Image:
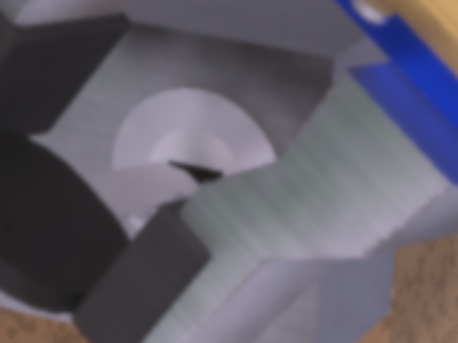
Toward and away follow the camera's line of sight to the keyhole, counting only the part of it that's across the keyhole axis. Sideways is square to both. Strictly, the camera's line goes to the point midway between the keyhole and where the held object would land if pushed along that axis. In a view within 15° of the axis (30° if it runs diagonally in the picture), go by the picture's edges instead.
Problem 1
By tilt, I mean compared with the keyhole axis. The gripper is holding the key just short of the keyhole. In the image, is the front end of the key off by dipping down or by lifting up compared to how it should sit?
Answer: down
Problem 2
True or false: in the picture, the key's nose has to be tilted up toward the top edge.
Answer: True
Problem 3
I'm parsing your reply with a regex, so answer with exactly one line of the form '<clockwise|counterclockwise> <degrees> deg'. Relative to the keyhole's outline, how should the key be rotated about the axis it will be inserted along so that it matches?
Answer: counterclockwise 33 deg
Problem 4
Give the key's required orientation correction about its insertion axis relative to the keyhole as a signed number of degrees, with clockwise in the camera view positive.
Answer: -33°
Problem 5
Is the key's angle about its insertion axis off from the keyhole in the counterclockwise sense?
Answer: No.
